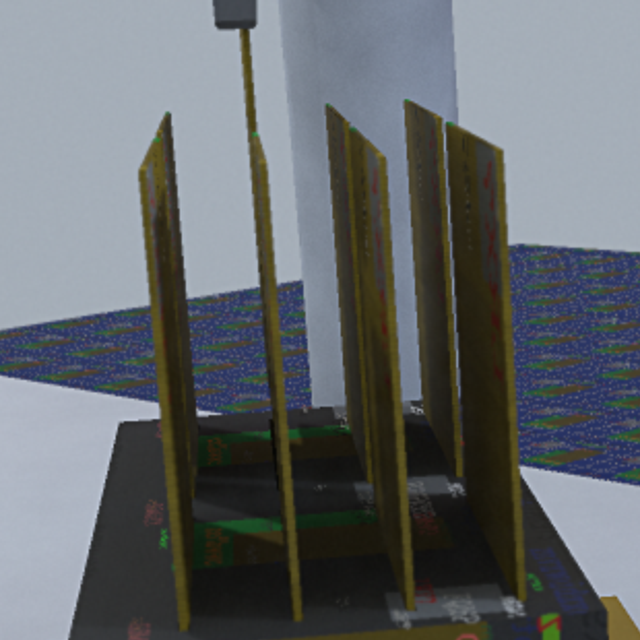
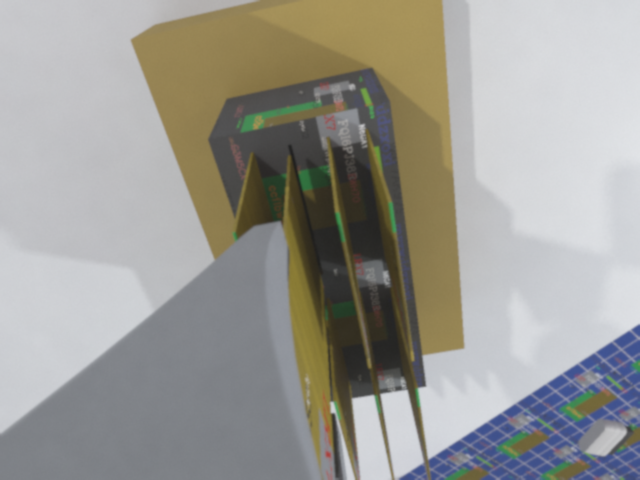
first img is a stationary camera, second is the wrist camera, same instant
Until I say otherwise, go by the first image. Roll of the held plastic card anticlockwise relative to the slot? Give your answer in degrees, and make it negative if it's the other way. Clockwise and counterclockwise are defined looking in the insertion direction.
0

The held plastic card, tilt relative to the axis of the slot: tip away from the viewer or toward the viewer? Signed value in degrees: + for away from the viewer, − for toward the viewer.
0
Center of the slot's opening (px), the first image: (276, 452)
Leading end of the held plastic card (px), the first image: (272, 396)
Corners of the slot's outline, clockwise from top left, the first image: (268, 420), (276, 419), (286, 489), (277, 489)
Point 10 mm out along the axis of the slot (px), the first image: (271, 389)
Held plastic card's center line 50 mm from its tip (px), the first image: (246, 67)
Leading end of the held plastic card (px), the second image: (307, 227)
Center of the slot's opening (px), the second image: (307, 214)
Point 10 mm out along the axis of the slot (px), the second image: (307, 229)
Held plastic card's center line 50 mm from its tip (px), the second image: (308, 325)
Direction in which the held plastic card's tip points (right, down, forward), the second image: [-0.03, -0.53, 0.85]
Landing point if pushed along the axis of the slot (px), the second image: (307, 214)
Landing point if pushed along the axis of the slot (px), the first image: (277, 452)

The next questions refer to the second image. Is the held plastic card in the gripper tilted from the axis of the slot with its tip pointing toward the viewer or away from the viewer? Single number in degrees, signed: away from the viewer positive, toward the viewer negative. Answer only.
0
